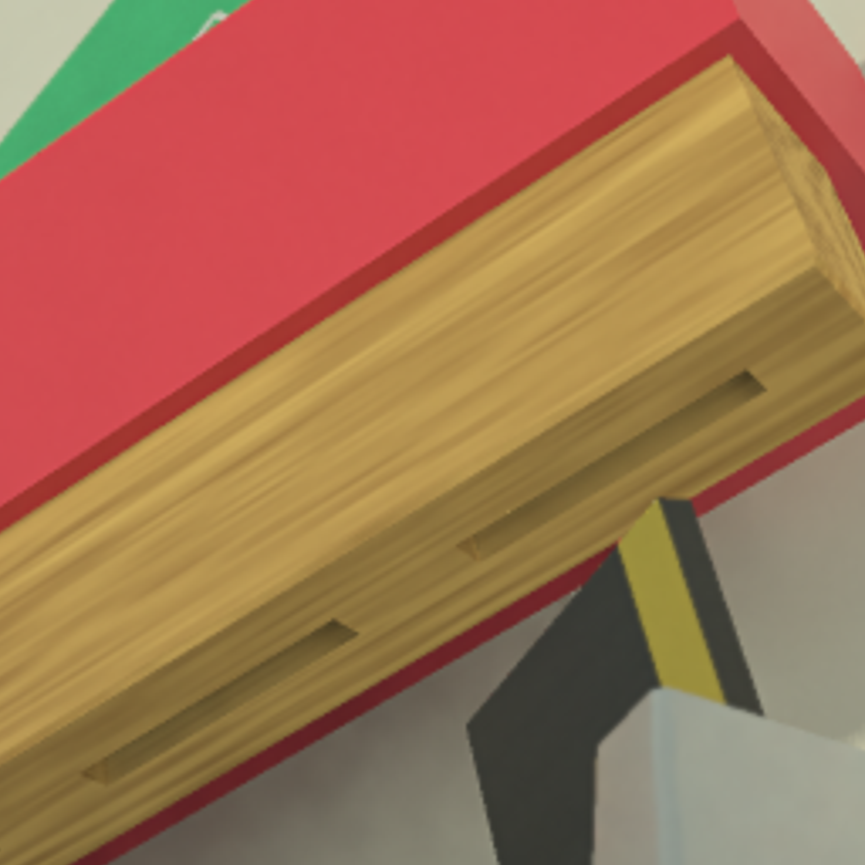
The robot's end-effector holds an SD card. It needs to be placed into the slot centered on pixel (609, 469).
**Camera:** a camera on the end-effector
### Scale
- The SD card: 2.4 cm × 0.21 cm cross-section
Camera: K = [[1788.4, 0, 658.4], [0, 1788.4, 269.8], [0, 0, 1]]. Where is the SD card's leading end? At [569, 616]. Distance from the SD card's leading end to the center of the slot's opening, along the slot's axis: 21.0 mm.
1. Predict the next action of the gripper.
Swing the SD card's rear end 7 degrees closer to the camera, pivoting on its leading end. Twist it 30 degrees clockwise, as seen from its rear end. Shift the SD card 4.8 mm right and 15.3 mm farther from the camera. Then push it straight in.
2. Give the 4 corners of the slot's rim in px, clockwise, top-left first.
[454, 545], [746, 369], [768, 389], [479, 562]
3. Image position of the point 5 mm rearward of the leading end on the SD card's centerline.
[592, 697]
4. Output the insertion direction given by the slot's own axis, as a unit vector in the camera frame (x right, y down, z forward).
[-0.24, -0.69, 0.68]
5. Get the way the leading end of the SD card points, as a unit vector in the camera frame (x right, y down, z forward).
[-0.28, -0.76, 0.59]
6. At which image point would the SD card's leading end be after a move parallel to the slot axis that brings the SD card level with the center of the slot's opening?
[502, 346]
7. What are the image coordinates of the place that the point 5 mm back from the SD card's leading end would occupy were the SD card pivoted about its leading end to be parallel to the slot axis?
[588, 693]
